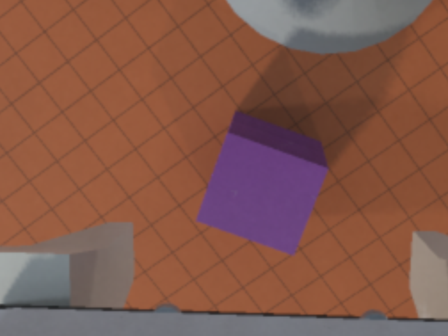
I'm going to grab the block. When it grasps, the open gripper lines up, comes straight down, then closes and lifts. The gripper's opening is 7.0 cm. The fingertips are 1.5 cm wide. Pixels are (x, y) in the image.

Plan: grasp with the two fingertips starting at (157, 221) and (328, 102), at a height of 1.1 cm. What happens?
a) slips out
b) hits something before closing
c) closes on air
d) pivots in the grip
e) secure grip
e
